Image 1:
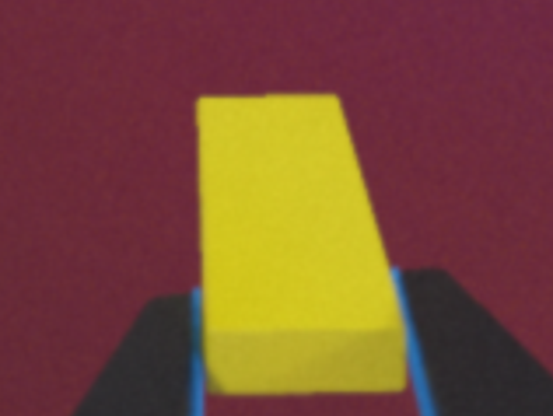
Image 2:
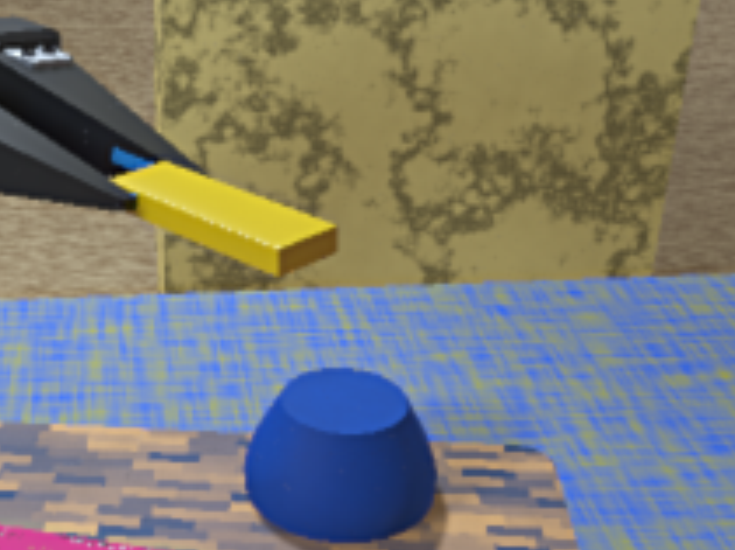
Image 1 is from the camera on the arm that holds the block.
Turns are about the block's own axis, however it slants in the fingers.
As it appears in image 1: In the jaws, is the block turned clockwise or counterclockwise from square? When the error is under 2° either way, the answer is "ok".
Clockwise
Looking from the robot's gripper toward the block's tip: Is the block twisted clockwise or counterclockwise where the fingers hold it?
Clockwise
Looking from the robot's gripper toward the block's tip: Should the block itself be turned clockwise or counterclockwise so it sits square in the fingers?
Counterclockwise
